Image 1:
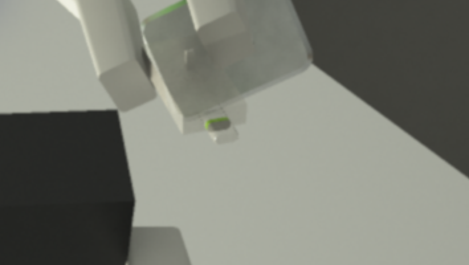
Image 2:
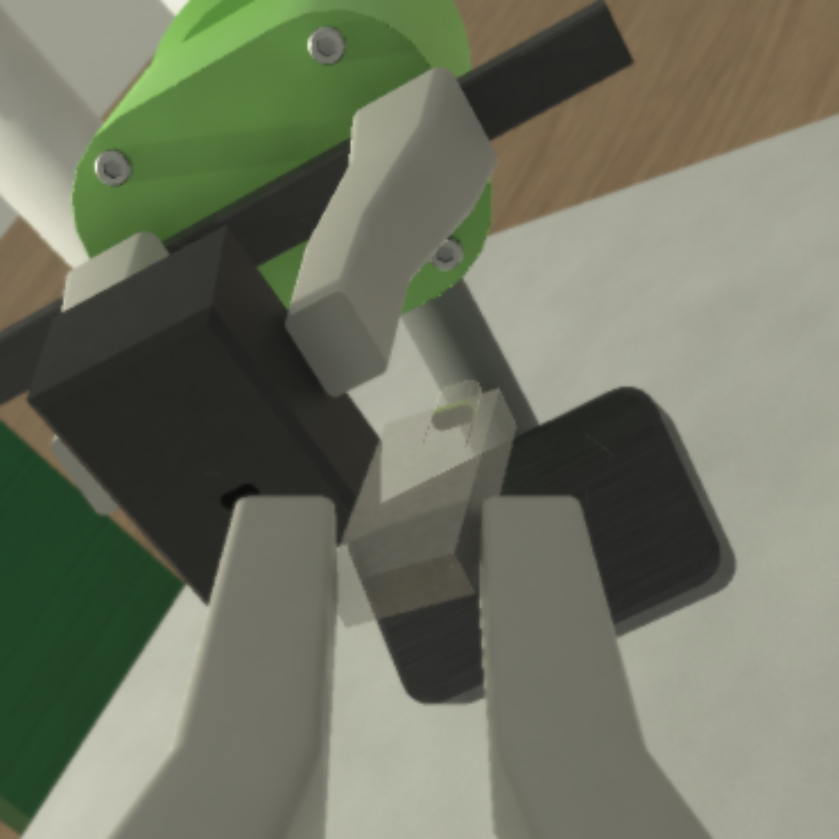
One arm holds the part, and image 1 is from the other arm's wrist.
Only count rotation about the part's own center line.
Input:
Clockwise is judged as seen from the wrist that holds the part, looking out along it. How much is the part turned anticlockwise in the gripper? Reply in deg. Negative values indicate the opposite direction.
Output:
25

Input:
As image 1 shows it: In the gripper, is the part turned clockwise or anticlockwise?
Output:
Clockwise

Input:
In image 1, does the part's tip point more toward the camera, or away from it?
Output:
Toward

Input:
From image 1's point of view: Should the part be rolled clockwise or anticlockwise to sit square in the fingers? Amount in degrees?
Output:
25 deg anticlockwise
